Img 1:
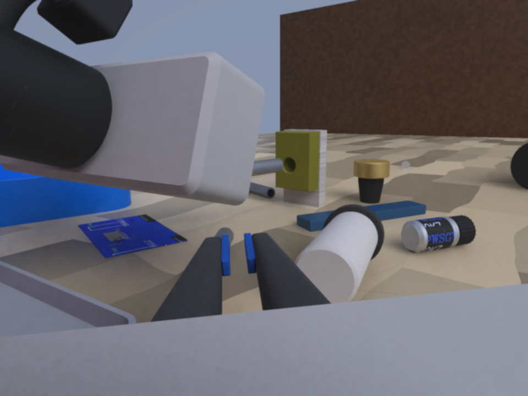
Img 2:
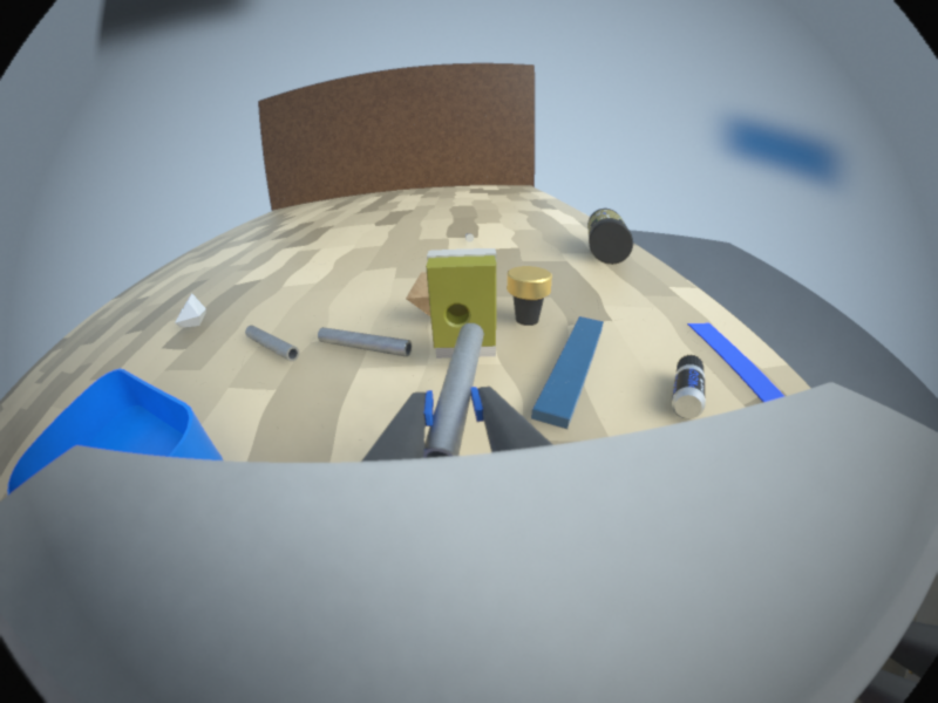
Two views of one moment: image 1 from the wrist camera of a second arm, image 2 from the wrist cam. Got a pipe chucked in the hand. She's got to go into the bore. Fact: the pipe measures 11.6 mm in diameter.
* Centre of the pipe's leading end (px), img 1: (278,164)
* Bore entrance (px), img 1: (288,165)
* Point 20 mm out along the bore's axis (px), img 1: (275,167)
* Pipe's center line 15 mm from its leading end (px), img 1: (265,166)
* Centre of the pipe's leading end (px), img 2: (471,333)
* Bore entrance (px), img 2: (457,315)
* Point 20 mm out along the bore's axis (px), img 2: (456,332)
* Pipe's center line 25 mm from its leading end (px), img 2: (463,363)
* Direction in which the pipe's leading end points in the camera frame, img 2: [0.12, -0.56, 0.82]
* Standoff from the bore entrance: 28 mm
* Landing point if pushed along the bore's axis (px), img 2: (471,308)
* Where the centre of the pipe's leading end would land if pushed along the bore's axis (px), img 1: (296,161)
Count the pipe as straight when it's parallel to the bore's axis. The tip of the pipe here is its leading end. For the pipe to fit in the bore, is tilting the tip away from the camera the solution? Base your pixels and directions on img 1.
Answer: Yes
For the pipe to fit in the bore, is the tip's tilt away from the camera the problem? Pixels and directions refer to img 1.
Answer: No
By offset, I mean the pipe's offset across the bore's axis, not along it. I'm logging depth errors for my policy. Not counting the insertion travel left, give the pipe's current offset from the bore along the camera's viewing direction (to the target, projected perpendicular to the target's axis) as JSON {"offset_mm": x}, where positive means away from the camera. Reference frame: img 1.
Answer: {"offset_mm": -8}
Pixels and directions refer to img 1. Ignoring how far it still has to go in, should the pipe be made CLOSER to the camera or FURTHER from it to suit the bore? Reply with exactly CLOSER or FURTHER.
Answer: FURTHER
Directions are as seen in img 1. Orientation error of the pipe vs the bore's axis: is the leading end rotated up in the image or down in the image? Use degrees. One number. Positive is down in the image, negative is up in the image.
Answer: +2
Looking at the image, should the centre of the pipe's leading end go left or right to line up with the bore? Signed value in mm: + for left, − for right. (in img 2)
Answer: +8
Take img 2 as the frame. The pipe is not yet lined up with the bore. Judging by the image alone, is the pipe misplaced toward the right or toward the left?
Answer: Toward the right
